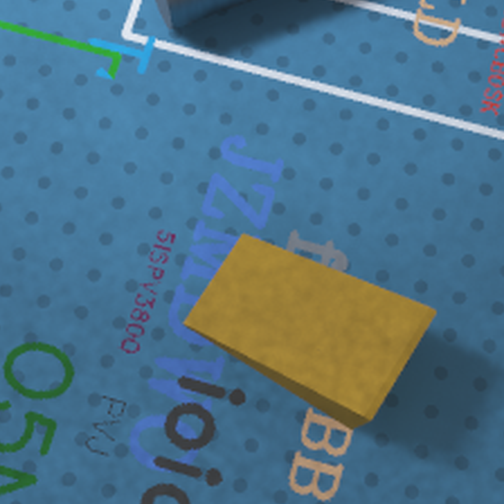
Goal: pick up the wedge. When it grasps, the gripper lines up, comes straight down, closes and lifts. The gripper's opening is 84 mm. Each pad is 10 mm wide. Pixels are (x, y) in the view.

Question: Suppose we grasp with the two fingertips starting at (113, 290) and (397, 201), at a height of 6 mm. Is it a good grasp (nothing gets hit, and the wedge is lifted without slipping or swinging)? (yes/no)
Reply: no
